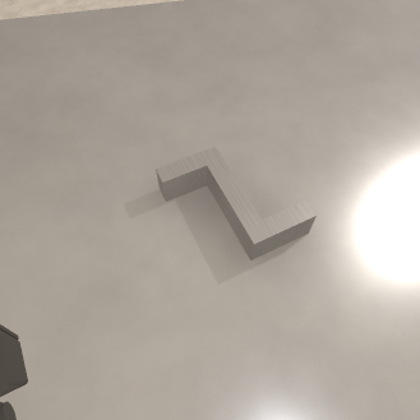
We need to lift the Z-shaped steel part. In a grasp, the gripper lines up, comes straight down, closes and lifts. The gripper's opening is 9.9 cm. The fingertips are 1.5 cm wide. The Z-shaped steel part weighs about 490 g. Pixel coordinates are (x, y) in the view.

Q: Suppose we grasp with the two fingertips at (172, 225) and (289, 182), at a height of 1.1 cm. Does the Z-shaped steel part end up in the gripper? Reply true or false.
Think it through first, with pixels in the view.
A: Way in: clear.
The fingers overlap it by 1.7 cm from their tips.
Width at the pads: 1.4 cm
Once gripped, the pads press on it head-on.
Weight: about 490 g
Center of mass: (232, 201), 0.0 cm horizontally from the middle of where it's gripped
The pads can hold that.
Answer: true
